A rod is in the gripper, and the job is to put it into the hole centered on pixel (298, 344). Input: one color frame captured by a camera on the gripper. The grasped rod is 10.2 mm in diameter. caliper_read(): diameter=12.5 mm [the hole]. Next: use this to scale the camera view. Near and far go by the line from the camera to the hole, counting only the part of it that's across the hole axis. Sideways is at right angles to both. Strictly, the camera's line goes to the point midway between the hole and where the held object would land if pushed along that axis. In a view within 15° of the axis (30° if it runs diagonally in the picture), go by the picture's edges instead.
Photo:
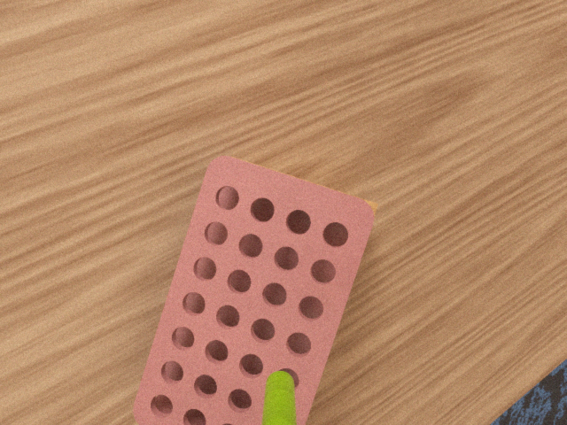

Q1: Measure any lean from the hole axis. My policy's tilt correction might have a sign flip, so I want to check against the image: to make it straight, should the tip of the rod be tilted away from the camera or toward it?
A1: The tip should be tilted toward the camera.
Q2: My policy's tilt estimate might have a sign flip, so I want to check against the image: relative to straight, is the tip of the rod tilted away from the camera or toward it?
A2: The tip is tilted away from the camera.
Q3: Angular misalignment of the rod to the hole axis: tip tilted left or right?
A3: Left
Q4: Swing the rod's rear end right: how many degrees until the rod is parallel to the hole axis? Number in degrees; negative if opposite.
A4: -9
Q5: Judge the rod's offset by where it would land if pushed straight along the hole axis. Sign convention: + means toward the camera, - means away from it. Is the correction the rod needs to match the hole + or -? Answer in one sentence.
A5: The correction is -.
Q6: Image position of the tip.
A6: (280, 385)
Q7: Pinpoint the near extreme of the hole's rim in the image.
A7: (303, 333)
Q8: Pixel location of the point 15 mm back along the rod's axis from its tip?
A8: (279, 404)
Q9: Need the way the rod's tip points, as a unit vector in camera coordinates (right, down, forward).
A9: [0.00, 0.00, 1.00]
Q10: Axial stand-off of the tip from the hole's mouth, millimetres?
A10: 63.7 mm
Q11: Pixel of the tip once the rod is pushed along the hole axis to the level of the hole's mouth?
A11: (303, 332)
